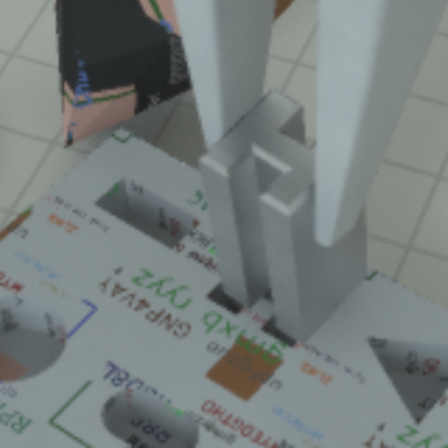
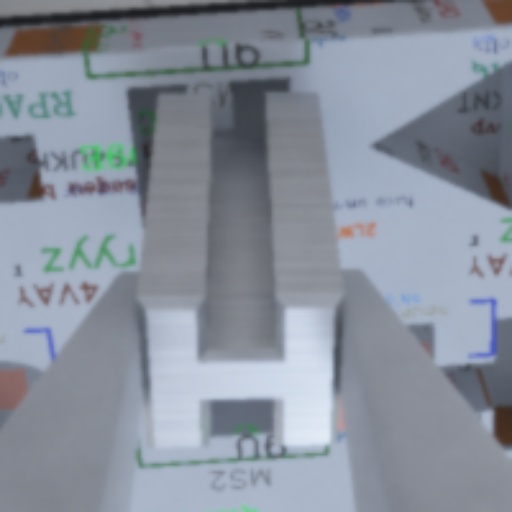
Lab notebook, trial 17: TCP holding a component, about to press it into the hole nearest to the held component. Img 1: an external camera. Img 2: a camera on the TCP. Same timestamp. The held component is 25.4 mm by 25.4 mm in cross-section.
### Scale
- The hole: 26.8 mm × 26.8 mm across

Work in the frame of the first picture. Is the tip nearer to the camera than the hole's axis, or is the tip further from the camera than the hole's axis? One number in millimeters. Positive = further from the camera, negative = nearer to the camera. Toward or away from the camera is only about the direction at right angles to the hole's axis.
-1.6
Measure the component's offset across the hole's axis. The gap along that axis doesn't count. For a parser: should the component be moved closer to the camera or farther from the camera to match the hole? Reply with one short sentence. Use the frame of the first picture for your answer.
It should be moved farther from the camera.
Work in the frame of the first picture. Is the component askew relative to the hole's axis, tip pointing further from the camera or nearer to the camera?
Further
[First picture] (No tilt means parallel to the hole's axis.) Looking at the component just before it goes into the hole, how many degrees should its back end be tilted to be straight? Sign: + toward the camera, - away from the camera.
-5°
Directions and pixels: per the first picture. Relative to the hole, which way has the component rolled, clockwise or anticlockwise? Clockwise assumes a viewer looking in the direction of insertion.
Clockwise
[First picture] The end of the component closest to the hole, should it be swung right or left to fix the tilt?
It should be swung left.
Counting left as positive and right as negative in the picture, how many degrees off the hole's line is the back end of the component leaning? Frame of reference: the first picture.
4°
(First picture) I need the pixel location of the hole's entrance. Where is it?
(280, 288)
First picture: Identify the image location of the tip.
(296, 287)
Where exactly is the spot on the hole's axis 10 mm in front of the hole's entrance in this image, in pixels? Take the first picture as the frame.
(280, 262)
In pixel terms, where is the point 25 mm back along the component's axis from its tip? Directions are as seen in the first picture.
(289, 226)
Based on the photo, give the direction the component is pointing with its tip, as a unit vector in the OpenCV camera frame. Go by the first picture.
[0.00, 0.48, 0.88]
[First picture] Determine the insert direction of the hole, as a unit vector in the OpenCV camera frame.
[-0.07, 0.56, 0.83]
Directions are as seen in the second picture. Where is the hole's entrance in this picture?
(214, 156)
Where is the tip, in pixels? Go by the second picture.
(239, 156)
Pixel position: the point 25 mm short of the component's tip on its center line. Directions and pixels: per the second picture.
(240, 246)
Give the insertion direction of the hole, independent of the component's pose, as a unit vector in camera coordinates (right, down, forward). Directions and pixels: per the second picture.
[-0.03, -0.42, 0.91]
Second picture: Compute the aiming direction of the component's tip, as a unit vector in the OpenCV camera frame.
[-0.03, -0.52, 0.86]
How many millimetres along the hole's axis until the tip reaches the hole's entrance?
2.6 mm
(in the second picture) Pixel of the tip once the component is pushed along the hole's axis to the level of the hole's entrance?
(239, 149)
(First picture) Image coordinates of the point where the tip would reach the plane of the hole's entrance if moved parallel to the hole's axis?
(296, 293)
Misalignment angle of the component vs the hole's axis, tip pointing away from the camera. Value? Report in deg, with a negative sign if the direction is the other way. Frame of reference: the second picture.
-6
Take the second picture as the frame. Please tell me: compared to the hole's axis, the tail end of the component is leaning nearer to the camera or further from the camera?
Further
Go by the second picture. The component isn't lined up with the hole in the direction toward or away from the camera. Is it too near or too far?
Too near
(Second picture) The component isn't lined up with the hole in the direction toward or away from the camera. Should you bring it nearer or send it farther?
Farther
